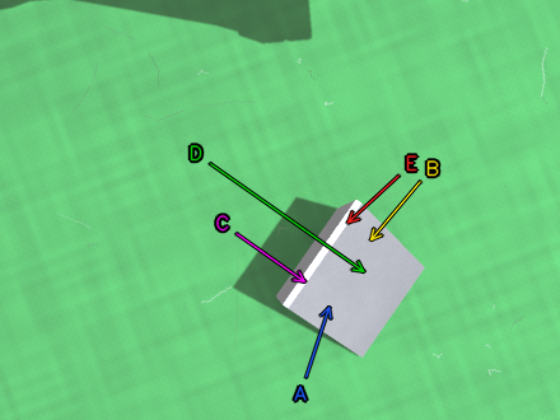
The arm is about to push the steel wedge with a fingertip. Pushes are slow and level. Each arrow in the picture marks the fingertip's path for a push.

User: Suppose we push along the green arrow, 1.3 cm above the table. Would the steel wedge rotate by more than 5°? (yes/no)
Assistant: yes
